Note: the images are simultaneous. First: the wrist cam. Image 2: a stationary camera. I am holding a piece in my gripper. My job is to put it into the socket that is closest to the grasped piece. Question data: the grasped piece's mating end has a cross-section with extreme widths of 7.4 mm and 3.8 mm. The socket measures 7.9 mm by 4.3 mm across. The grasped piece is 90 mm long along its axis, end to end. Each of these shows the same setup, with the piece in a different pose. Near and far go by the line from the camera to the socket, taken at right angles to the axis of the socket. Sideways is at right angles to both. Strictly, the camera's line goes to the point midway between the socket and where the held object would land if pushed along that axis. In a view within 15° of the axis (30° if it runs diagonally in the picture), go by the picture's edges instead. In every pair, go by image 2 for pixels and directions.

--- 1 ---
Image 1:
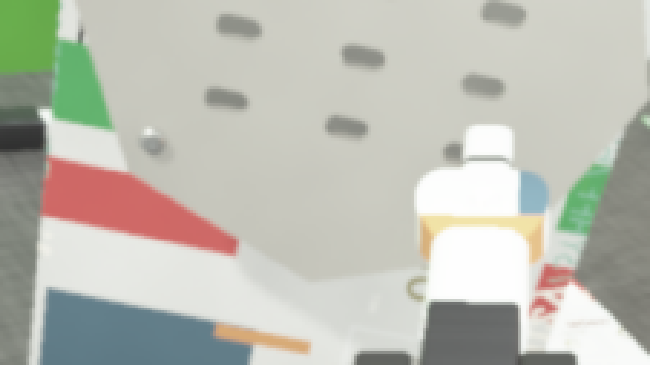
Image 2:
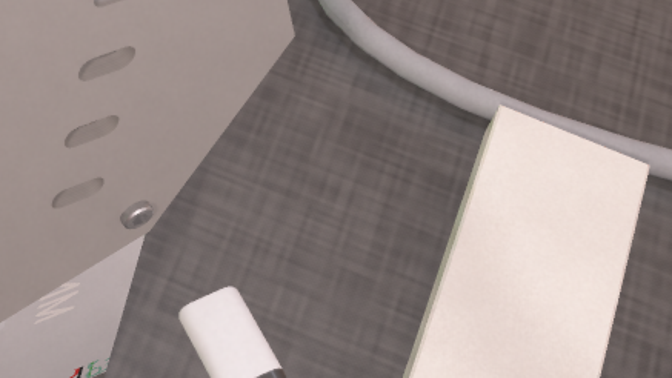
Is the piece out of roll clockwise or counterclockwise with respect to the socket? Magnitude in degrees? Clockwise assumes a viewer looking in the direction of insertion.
Counterclockwise, 15°

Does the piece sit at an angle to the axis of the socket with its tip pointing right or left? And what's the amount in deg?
Right, 4°

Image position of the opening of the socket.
(91, 131)

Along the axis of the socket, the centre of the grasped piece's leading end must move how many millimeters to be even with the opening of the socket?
27.8 mm

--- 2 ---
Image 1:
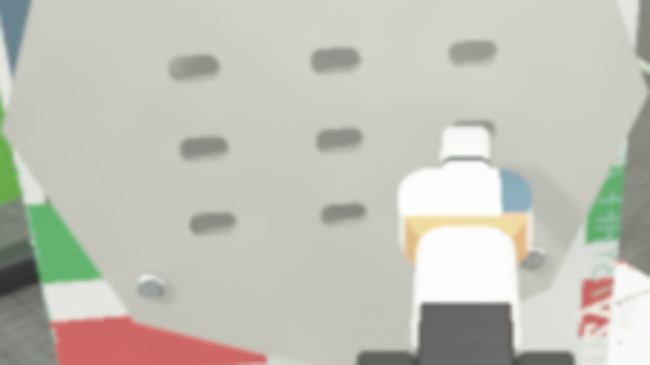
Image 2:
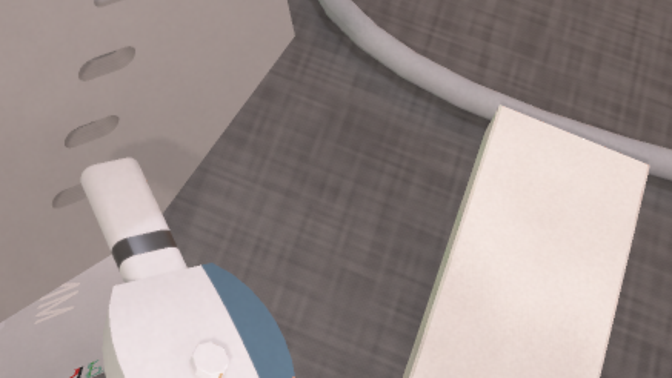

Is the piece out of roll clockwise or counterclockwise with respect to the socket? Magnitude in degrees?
0°

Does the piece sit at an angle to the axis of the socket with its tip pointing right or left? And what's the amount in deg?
Right, 8°

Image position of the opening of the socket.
(91, 131)

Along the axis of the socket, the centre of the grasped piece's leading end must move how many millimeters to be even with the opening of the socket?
7.4 mm
